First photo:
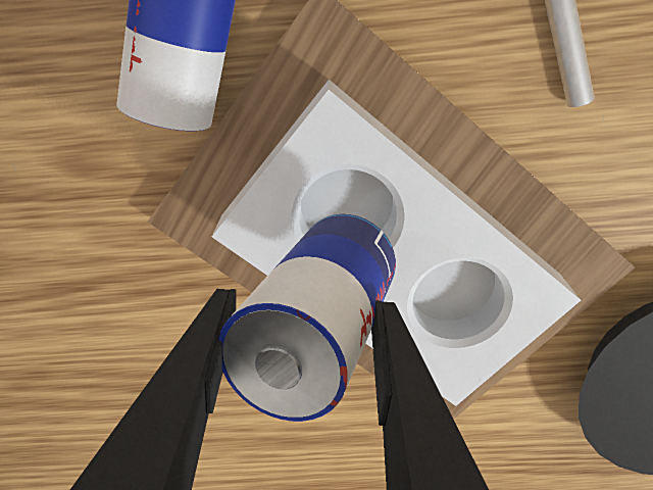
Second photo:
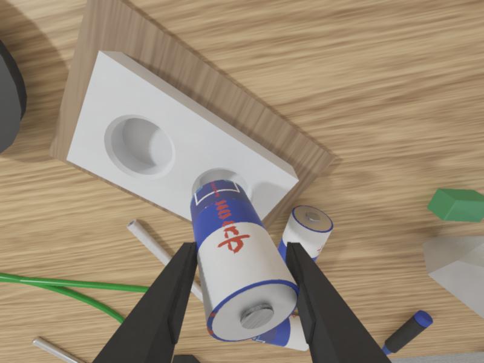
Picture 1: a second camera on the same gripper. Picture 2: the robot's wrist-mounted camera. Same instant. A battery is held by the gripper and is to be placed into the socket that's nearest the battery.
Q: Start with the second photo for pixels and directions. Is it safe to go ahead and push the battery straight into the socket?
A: No. Swing the battery's back end 16° to the left, pivoting on its tip. Shift the battery 1.0 mm to the right and 5.1 mm further from the camera. Then push it straight in.
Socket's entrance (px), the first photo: [347, 219]
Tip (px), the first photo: [347, 259]
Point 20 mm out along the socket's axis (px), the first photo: [349, 249]
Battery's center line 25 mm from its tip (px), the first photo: [319, 303]
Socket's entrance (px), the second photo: [222, 195]
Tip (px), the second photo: [219, 204]
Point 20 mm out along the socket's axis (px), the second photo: [219, 219]
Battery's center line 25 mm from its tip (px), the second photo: [232, 244]
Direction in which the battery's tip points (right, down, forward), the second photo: [-0.28, -0.49, 0.83]
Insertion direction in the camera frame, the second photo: [0.00, -0.49, 0.87]
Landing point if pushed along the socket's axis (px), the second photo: [221, 186]
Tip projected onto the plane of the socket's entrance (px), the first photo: [346, 235]
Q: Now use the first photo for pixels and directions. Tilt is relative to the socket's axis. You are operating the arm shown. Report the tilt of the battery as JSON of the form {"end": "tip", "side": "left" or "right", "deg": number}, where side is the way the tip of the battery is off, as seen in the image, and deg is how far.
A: {"end": "tip", "side": "right", "deg": 16}
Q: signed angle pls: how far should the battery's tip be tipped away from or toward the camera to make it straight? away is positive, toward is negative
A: -4°
